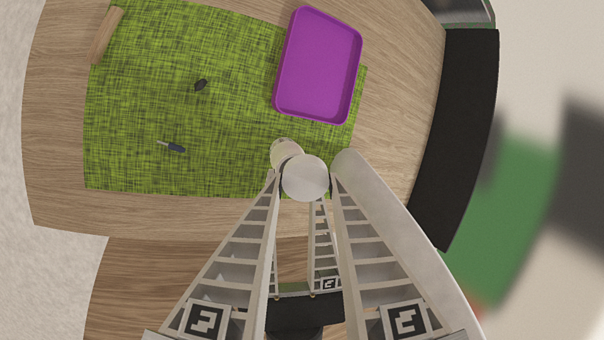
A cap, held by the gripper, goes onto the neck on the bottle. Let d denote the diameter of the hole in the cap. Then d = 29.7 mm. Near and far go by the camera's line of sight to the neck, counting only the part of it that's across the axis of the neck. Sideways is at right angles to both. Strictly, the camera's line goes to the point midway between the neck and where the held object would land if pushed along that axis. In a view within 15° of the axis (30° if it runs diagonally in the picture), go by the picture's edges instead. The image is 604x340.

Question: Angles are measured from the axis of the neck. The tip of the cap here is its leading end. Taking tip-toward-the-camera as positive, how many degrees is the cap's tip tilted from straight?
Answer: 10 degrees
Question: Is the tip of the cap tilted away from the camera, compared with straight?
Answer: No
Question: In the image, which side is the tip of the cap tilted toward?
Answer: Right
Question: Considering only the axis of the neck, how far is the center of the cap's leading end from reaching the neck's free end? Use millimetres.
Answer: Hard to tell from this far: about 0 to 14 mm. A closer look would settle it.
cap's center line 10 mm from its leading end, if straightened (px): [308, 177]
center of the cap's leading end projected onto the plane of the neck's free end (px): [303, 171]
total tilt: 20 degrees
